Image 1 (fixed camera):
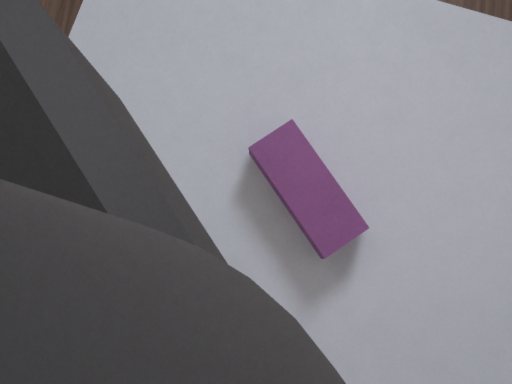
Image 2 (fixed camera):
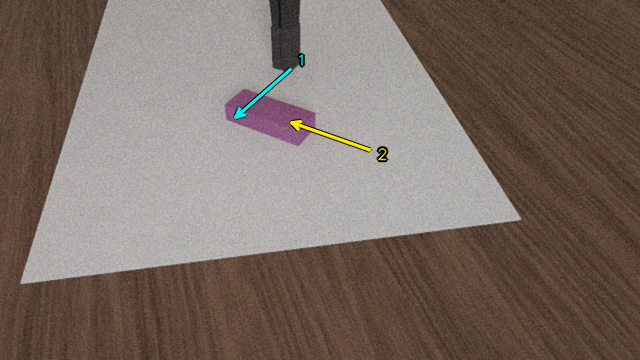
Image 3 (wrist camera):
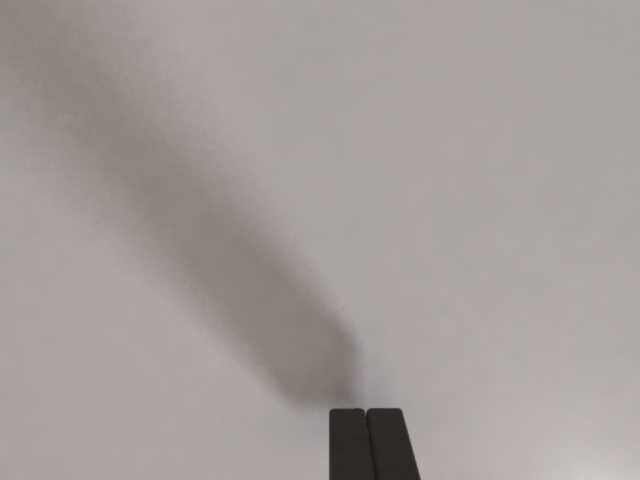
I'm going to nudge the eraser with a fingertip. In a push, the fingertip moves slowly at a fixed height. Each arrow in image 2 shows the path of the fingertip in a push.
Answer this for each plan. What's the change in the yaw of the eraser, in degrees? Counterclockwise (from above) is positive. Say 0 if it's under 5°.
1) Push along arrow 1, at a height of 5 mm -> 47
